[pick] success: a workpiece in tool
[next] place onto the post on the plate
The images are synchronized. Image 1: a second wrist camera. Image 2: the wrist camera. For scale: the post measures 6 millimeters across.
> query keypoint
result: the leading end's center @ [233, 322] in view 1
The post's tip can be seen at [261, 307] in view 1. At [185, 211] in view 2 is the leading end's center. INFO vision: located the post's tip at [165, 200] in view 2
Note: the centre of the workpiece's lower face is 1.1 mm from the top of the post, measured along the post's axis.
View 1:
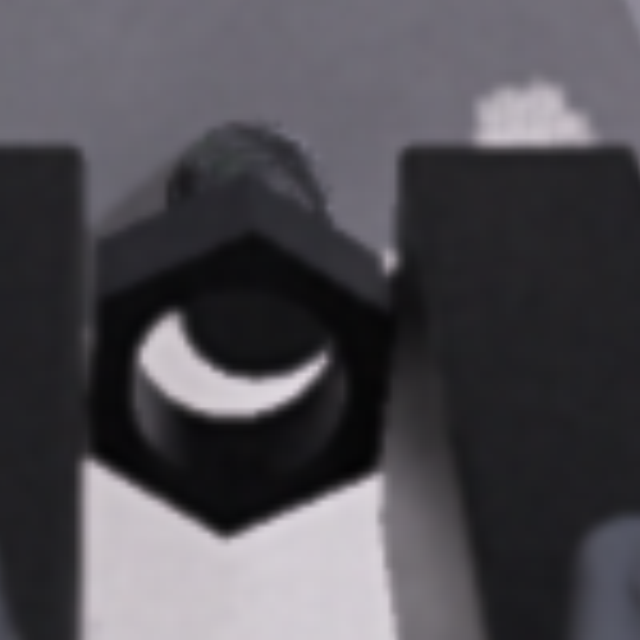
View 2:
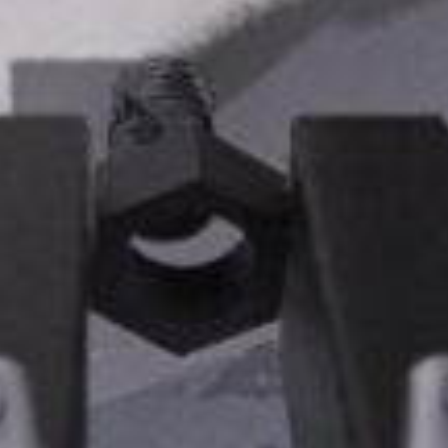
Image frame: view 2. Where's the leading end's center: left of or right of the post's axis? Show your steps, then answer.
Leading end at [185, 211], post at [165, 200]
Gap along the axis ≈ 1.1 mm
Pushed straight on, it lands at [184, 199]
Its miss has a component of 19.1 px right
Scale that way ≈ 19.38 px/mm
Offset = 19.1 / 19.38 = 1.0 mm
Final answer: right

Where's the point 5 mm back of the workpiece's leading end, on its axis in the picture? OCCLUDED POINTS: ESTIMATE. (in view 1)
[239, 387]

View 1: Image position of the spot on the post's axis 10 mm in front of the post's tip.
[276, 440]

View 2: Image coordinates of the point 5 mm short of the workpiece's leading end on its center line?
[188, 269]

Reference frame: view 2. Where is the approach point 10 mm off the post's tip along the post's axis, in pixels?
[171, 319]

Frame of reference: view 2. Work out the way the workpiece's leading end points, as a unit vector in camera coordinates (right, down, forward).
[-0.01, -0.60, 0.80]

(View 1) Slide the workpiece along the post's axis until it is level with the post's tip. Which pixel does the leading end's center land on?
[231, 309]
